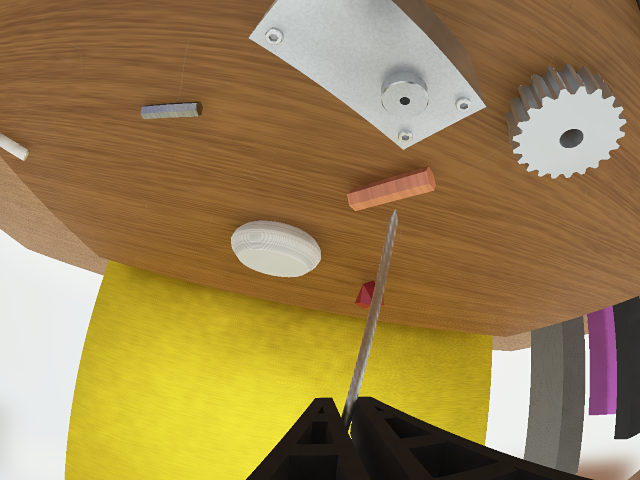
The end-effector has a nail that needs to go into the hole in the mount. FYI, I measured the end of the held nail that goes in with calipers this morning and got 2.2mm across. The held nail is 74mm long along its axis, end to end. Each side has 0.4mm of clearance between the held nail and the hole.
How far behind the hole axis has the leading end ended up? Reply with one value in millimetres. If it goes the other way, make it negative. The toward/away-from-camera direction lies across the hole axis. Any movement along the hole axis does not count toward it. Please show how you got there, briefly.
Leading end at (395, 209), hole at (404, 101)
Gap along the axis ≈ 31.4 mm
Pushed straight in, it lands at (396, 124)
Its miss has a component of 23.2 px away from the viewer
Scale that way ≈ 2.48 px/mm
Offset = 23.2 / 2.48 = 9.4 mm
Answer: +9.4
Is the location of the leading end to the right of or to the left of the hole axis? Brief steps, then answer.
Leading end at (395, 209), hole at (404, 101)
Gap along the axis ≈ 31.4 mm
Pushed straight in, it lands at (396, 124)
Its miss has a component of 9.0 px to the left
Scale that way ≈ 3.33 px/mm
Offset = 9.0 / 3.33 = 2.7 mm
Answer: left
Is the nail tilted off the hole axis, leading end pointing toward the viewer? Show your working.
If it were straight, the nail would be seen about 58° from end-on
It's seen about 56° from end-on
Its tail end leans 58 - 56 = 2° toward the viewer, so its leading end points away from the viewer
Answer: no
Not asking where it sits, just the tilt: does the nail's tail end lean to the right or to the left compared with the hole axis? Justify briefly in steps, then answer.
Leading end at (395, 209)
30 mm back along its center line: (371, 325)
If it were straight, that would be at (388, 328)
The difference has a component of 17.2 px to the left
At about 4.64 px/mm, that's 17.2 / 4.64 = 3.7 mm
Its tail end leans asin(3.7 / 30) = 7° that way, so its leading end points to the right
Answer: left
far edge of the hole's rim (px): (404, 105)
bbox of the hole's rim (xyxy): [399, 97, 410, 105]
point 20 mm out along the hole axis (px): (406, 151)
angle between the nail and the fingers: 65°
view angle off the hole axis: 39°
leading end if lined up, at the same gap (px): (407, 188)
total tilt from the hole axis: 8°
